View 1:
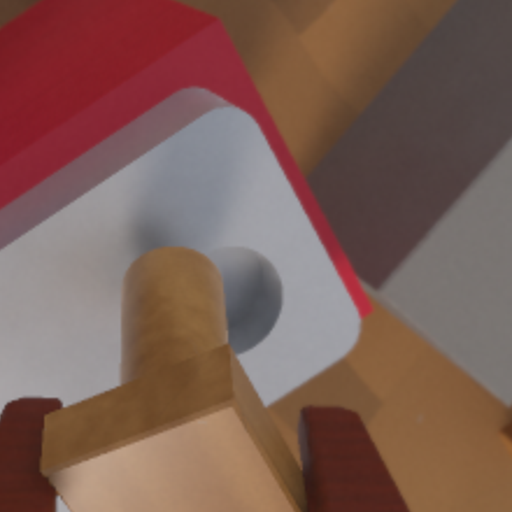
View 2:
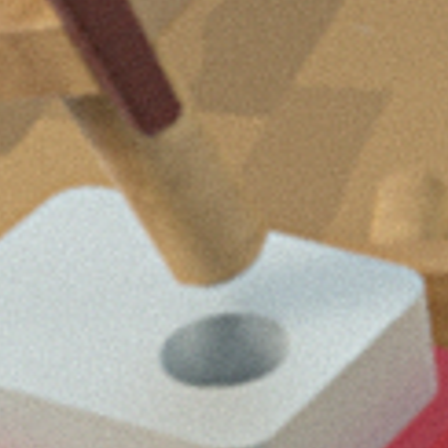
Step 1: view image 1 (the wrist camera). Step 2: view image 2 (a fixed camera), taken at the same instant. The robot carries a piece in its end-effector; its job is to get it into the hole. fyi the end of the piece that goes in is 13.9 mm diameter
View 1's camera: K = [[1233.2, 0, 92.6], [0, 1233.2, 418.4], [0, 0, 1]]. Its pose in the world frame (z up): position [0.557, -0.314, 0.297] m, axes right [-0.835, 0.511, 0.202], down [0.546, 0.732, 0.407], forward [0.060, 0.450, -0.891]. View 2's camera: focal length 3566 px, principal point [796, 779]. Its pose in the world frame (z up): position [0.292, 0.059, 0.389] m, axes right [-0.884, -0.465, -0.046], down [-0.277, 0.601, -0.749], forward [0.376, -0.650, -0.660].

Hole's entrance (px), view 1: [227, 302]
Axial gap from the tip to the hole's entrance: 5.5 mm
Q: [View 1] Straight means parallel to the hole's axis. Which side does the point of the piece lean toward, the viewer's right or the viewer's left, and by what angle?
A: The viewer's right, 13°
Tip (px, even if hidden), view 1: [171, 281]
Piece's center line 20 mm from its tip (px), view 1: [175, 371]
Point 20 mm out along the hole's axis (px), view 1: [272, 352]
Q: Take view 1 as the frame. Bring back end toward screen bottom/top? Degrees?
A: Toward screen top, 16°
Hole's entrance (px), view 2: [225, 350]
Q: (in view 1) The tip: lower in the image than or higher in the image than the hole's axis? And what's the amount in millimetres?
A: 5.7 mm higher
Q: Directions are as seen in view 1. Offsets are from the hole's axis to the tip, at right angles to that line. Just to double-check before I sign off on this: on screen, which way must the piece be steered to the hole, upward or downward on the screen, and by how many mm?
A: Downward, 5.7 mm
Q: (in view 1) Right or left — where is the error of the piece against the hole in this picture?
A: Left
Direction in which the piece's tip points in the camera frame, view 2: [0.40, 0.72, 0.57]
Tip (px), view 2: [228, 264]
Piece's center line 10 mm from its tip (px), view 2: [189, 202]
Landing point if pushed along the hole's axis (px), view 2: [234, 300]
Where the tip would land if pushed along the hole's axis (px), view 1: [161, 269]
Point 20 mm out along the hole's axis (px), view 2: [200, 217]
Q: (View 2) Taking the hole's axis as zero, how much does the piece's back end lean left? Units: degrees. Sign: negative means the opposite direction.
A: 20
